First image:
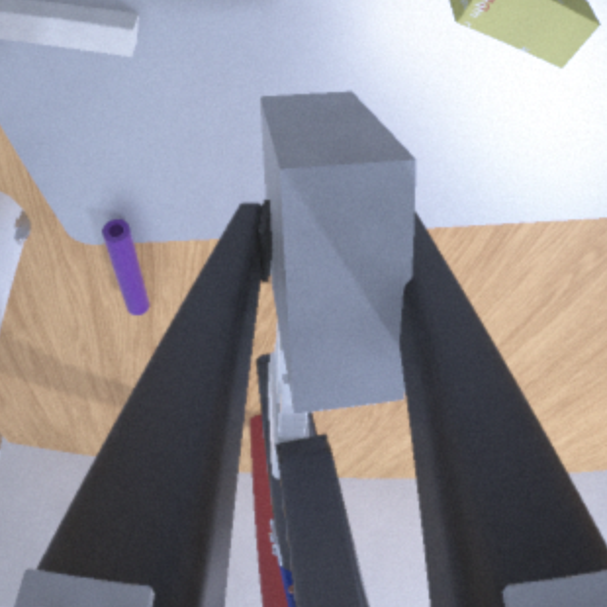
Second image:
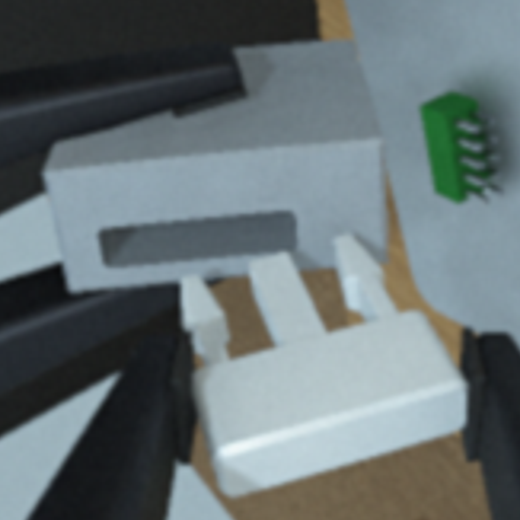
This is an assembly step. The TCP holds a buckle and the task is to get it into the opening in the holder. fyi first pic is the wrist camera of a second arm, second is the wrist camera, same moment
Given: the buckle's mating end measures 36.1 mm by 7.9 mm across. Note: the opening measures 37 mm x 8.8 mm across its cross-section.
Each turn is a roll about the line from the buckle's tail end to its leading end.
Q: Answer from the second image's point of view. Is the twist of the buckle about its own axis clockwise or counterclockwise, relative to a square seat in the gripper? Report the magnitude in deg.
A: 6° counterclockwise
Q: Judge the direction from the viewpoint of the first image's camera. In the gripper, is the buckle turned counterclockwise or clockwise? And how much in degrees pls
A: 6° clockwise
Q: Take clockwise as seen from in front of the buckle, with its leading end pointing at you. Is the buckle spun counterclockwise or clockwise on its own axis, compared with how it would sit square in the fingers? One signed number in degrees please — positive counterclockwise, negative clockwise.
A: -6
